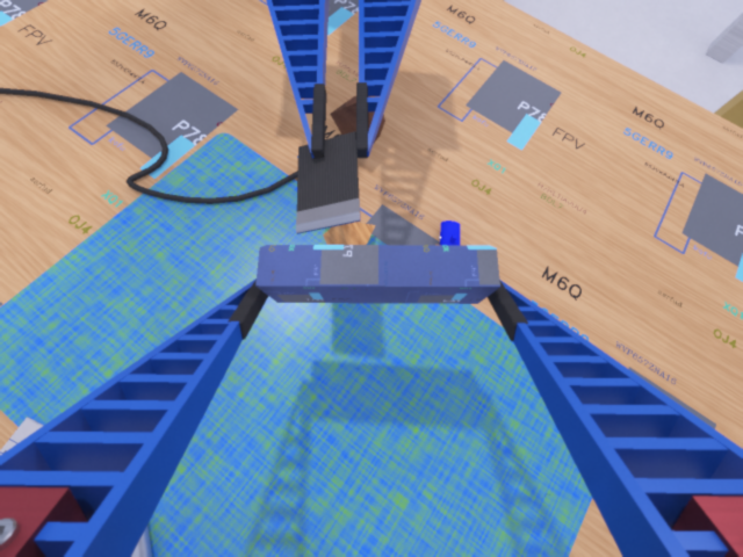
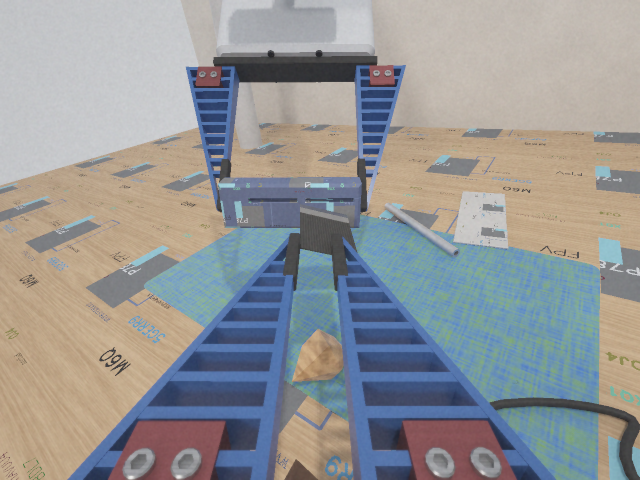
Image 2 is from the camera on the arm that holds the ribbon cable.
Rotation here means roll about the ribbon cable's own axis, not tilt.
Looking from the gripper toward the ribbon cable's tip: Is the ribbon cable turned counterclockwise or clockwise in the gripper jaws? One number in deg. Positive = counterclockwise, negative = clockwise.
-15
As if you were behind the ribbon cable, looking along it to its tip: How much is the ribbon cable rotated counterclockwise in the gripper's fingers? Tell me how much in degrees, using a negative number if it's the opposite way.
-15
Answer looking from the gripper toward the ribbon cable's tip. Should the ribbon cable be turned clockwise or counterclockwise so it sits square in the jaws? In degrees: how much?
Counterclockwise, 15°
